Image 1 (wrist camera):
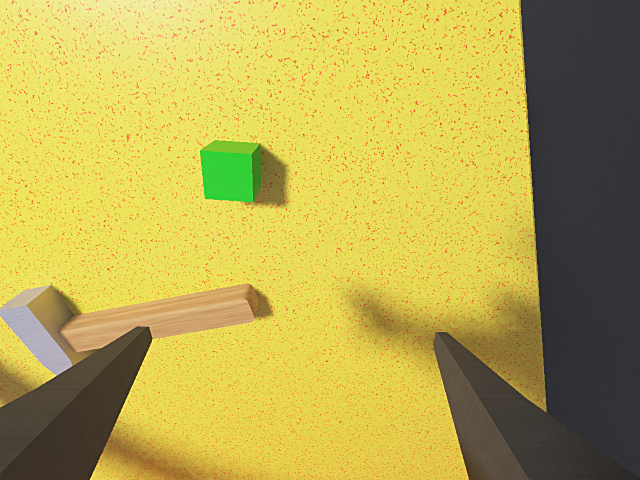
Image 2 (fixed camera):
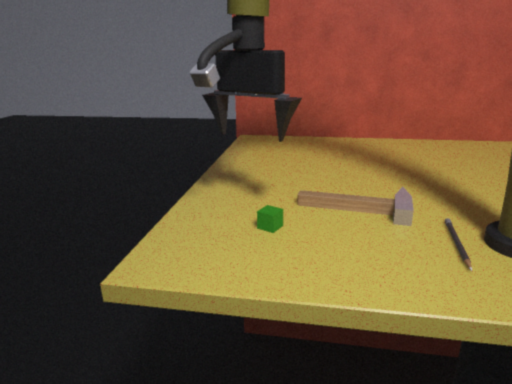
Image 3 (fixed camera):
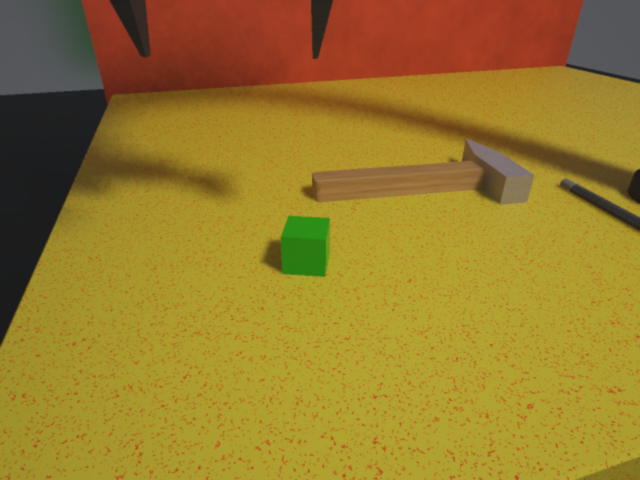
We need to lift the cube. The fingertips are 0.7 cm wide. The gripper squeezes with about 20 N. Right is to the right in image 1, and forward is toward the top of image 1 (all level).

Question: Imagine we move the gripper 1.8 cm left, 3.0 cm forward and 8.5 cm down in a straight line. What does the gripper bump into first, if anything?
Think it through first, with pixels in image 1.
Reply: Path of the gripper's tip: (292, 335) to (270, 181)
Height above the table: 13.4 cm to 4.9 cm
Nothing is in the way.
Answer: Nothing
